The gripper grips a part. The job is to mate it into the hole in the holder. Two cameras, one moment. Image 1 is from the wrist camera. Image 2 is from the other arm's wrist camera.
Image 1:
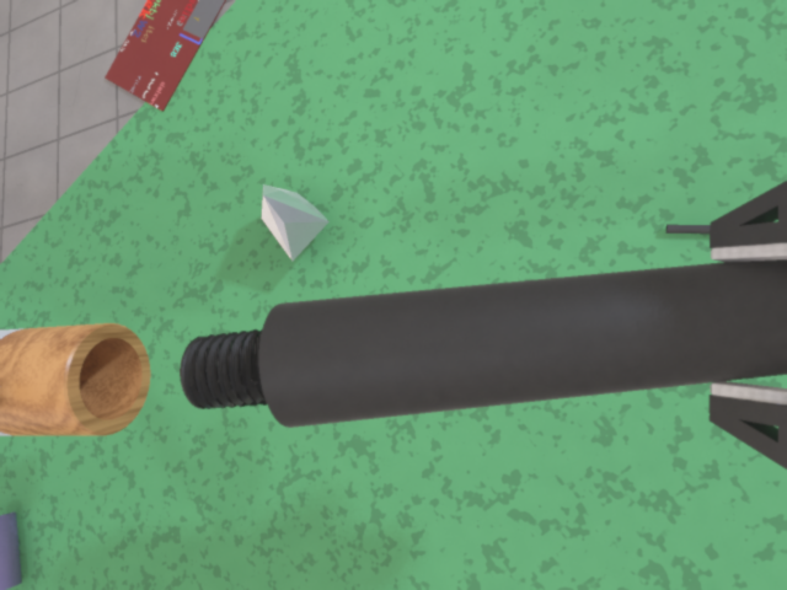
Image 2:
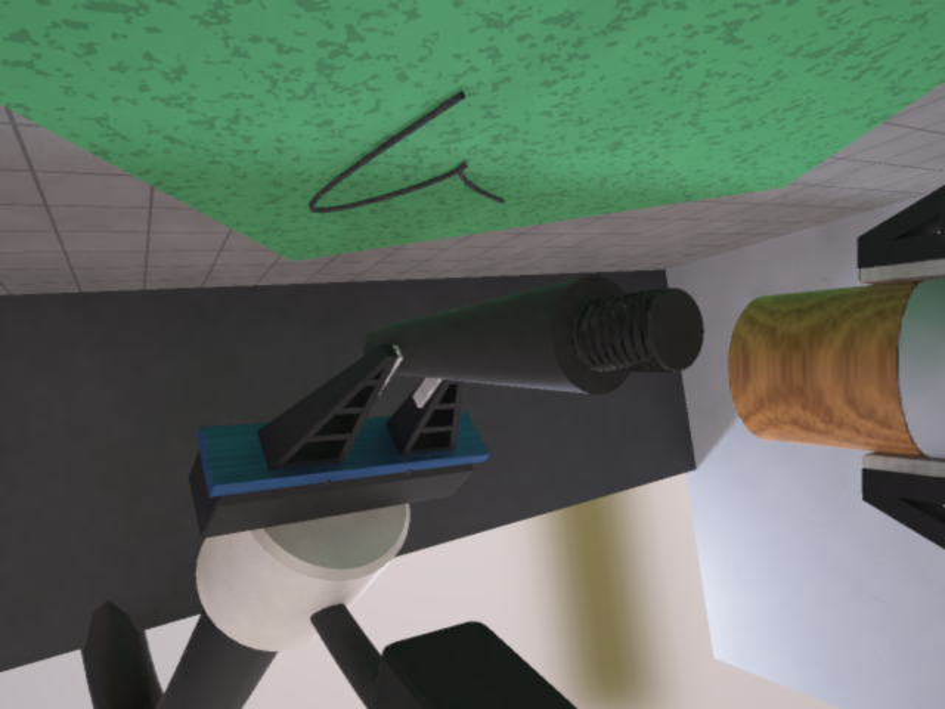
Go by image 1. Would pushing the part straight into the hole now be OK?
Not yet. Swing the part's back end 3.2° down in the image, pivoting on its leading end. Move the part 1 mm down in the image and 7 mm toward the camera. Then push it straight in.

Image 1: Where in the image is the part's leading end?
(201, 372)

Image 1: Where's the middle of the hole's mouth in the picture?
(113, 378)

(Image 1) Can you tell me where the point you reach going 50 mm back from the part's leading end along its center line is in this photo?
(430, 349)

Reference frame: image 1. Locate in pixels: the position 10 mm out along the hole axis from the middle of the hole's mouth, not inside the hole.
(154, 376)

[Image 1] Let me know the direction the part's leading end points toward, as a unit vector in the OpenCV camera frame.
[-0.96, 0.13, 0.23]

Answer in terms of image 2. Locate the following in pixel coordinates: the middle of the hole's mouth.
(767, 367)

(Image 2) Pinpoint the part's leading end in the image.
(678, 329)

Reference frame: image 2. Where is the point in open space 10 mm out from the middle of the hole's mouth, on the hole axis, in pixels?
(710, 367)

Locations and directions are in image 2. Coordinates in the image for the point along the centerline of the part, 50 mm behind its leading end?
(515, 340)

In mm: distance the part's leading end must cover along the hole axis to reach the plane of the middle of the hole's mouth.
16 mm

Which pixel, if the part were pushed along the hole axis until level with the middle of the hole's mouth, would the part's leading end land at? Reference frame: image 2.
(766, 324)

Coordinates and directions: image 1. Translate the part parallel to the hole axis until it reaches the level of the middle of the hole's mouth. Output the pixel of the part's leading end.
(137, 374)
